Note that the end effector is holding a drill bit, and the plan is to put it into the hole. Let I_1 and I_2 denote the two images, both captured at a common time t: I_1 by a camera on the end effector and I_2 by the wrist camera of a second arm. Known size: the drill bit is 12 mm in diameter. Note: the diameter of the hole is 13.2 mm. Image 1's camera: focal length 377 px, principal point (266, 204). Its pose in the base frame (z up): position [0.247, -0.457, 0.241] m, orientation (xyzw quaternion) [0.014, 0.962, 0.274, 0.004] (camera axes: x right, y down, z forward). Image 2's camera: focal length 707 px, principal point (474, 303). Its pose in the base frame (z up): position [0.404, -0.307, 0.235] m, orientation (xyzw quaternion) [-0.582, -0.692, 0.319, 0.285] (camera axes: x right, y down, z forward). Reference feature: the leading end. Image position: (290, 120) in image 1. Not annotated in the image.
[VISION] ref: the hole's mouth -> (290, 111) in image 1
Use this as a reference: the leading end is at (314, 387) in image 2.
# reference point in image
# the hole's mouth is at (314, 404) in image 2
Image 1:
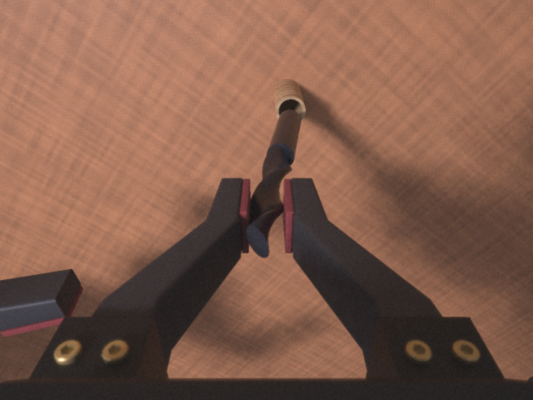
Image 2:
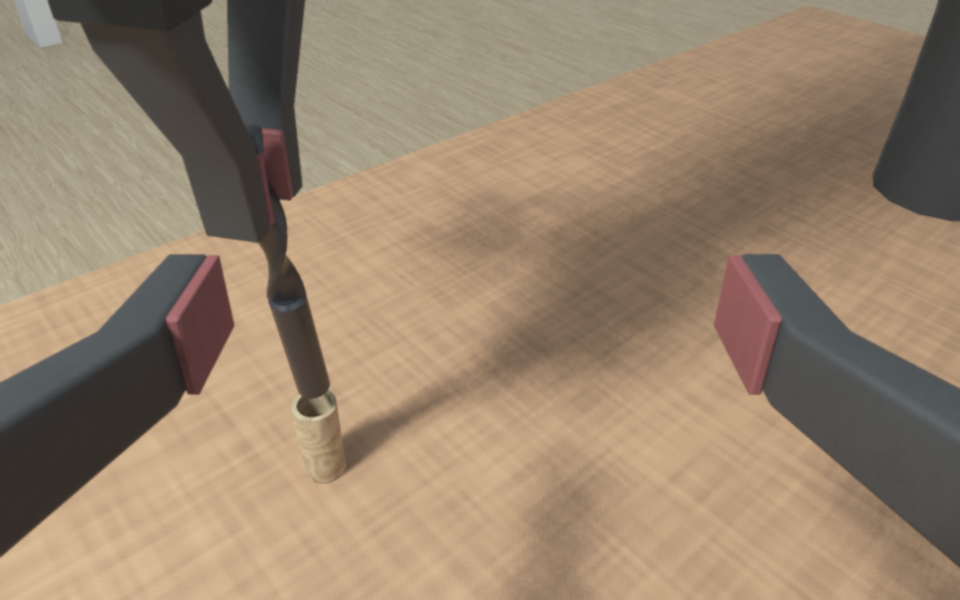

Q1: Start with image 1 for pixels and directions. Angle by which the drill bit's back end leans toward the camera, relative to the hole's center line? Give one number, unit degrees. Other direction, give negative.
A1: +2
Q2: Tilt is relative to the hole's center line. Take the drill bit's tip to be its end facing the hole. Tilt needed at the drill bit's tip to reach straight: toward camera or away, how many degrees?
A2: Toward, 2°
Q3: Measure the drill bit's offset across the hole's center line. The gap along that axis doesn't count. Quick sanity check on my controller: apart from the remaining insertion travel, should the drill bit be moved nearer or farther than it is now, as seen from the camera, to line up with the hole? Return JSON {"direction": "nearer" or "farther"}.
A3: {"direction": "nearer"}
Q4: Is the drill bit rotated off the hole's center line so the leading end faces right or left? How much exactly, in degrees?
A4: 8° right
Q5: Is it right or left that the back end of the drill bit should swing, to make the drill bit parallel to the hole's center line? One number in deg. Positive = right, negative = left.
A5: +8
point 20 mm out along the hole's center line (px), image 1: (292, 123)
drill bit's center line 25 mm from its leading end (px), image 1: (285, 137)
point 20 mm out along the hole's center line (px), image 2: (307, 365)
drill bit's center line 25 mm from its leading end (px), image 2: (301, 343)
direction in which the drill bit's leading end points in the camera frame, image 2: [0.01, 0.68, 0.73]
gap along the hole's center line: 10.1 mm
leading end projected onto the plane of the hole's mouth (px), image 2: (317, 406)
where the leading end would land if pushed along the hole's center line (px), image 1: (289, 113)
